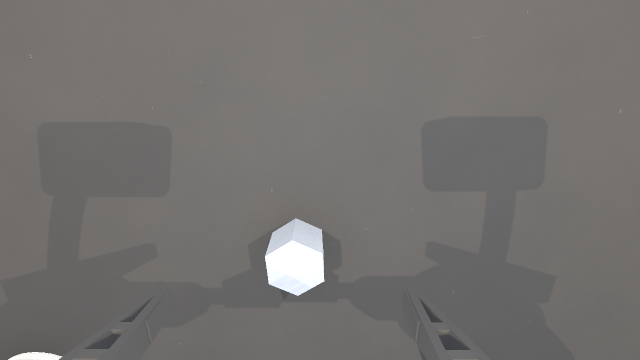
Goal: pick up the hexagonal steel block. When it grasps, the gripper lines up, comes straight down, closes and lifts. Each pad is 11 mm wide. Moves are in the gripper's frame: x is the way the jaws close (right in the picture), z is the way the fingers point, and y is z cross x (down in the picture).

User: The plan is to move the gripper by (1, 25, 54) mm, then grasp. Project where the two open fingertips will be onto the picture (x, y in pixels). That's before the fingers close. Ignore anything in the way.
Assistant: (222, 269) and (377, 269)

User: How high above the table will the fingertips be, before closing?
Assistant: 26 mm

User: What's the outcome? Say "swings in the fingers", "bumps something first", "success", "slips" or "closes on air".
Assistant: success
